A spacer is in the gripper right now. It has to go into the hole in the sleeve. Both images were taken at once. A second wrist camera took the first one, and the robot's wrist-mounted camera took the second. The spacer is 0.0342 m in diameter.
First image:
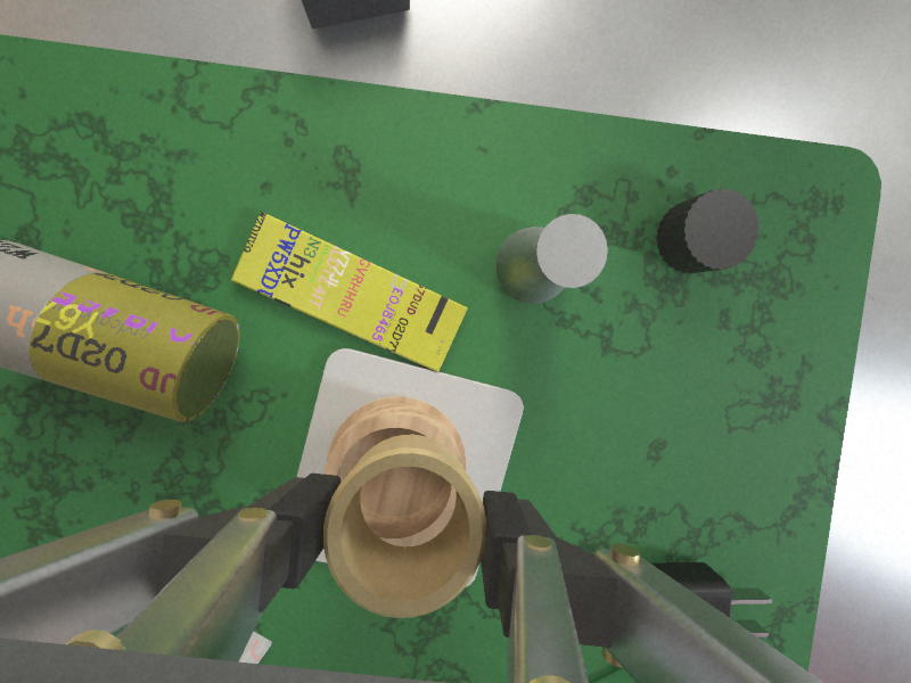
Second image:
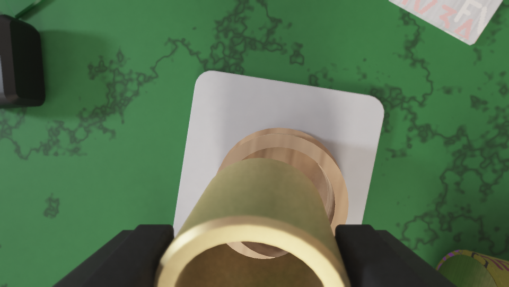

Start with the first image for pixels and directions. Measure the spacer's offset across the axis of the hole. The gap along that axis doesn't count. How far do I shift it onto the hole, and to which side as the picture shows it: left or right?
4.4 mm to the left
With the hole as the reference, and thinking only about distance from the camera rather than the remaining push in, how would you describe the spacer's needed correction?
Further from the camera
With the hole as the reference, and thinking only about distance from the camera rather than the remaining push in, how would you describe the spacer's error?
Closer to the camera than the target
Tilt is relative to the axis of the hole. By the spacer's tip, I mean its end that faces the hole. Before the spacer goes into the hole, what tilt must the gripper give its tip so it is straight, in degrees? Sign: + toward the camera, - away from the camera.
+12°
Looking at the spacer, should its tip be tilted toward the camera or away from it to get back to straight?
toward
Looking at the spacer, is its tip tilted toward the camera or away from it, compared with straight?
away
